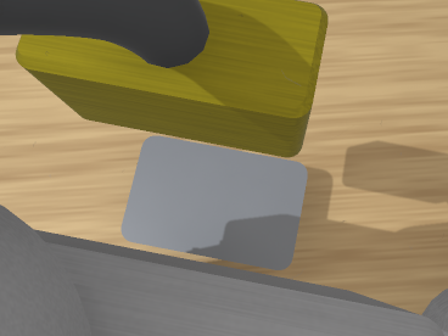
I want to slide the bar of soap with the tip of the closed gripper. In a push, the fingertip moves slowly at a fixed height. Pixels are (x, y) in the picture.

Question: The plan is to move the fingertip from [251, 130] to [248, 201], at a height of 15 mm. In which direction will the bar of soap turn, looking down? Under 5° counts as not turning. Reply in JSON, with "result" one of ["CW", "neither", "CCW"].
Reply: {"result": "CW"}
